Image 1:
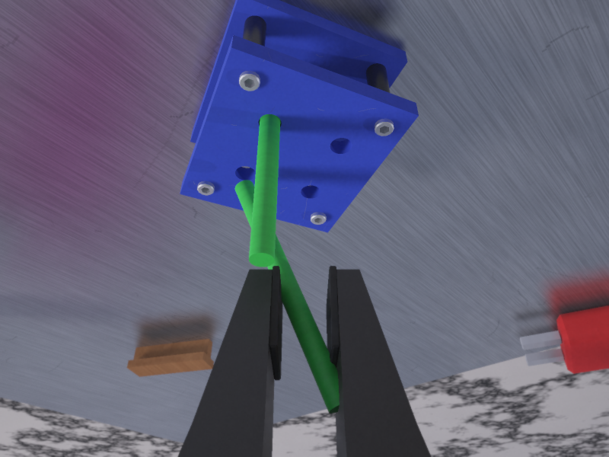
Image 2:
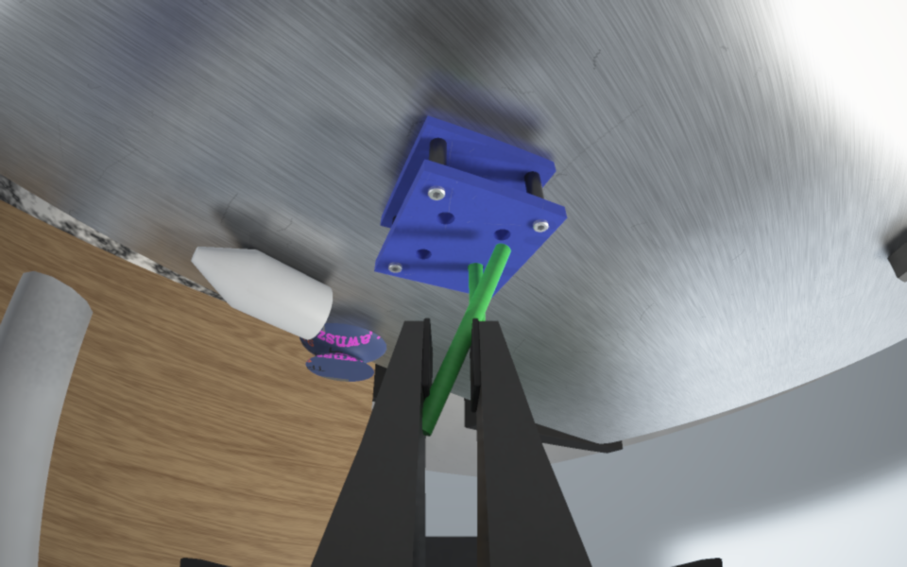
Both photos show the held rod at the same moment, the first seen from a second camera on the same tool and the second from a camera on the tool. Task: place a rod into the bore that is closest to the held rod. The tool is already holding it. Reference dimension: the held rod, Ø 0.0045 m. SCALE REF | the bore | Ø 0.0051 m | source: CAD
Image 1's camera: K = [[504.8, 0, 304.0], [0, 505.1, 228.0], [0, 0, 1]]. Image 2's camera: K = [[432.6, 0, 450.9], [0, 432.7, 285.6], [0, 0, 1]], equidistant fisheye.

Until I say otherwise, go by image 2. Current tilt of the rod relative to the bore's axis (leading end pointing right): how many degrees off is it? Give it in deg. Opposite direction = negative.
21

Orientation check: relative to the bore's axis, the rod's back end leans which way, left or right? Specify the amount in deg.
Left, 21°

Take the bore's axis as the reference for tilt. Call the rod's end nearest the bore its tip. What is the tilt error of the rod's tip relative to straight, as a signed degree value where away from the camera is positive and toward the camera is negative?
+6°

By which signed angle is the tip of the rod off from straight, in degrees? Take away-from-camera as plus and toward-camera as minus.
+6°
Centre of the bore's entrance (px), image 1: [245, 173]
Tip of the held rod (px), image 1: [244, 186]
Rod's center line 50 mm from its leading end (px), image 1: [327, 379]
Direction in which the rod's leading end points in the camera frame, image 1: [-0.38, -0.76, 0.53]
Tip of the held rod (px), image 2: [502, 249]
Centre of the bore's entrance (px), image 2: [502, 234]
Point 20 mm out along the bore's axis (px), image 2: [507, 294]
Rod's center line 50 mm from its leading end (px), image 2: [431, 409]
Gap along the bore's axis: 5 mm
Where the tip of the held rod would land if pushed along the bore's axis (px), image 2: [501, 235]
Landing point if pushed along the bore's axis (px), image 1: [245, 172]
